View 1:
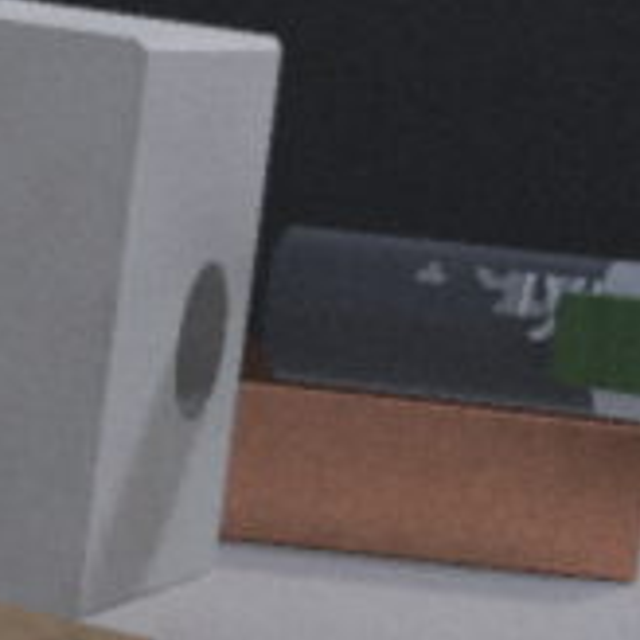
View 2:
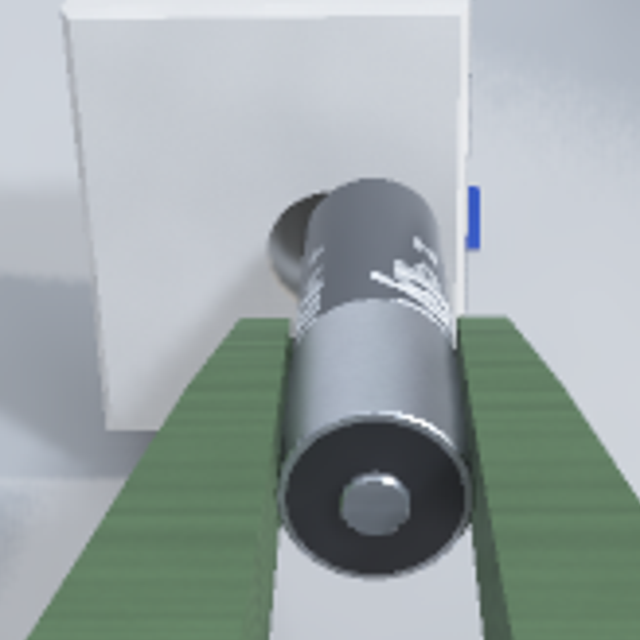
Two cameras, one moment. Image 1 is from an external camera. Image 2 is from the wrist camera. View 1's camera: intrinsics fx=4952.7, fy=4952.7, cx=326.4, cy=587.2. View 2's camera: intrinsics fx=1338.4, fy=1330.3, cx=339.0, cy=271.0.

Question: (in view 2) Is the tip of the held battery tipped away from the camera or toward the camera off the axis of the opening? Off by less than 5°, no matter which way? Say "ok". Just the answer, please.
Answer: ok
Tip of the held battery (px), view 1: (283, 302)
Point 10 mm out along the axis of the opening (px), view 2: (332, 284)
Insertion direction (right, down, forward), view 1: [-0.95, -0.17, 0.25]
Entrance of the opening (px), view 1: (201, 341)
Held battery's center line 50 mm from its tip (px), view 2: (374, 420)
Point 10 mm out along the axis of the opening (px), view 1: (281, 354)
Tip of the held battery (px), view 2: (372, 240)
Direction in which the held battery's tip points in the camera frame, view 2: [0.02, -0.39, 0.92]
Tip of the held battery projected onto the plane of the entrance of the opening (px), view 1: (221, 292)
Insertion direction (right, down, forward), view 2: [0.02, -0.43, 0.90]
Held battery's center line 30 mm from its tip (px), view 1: (526, 329)
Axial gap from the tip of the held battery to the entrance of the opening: 8 mm
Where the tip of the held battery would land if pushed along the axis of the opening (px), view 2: (372, 217)
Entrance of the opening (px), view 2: (334, 254)
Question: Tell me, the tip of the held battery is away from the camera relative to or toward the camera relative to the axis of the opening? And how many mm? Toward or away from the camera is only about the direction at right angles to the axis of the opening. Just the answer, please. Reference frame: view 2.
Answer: Toward, 6 mm
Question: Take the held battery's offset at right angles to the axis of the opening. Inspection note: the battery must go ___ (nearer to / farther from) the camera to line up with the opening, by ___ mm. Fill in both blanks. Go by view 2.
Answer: Farther from, 6 mm
